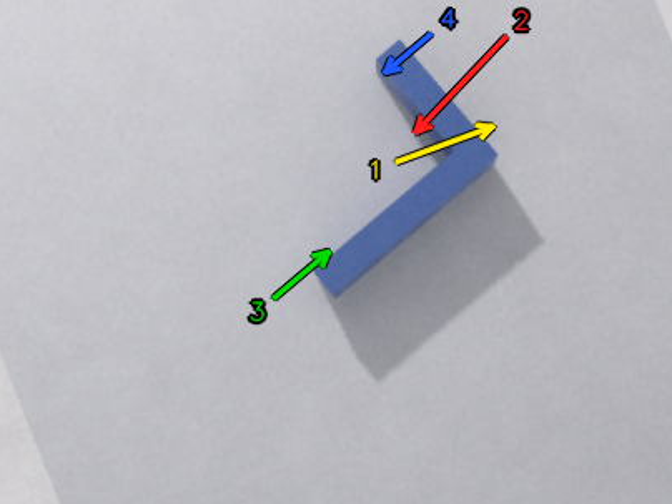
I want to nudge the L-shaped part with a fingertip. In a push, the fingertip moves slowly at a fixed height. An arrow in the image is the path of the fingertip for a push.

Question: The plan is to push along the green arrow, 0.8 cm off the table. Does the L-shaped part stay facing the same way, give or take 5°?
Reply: Yes
